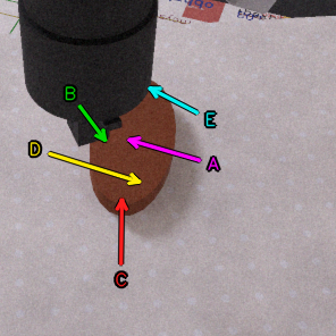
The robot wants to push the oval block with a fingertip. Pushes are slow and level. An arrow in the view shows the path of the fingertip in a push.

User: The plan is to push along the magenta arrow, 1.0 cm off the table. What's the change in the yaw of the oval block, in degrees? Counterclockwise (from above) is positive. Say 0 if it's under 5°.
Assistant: 0
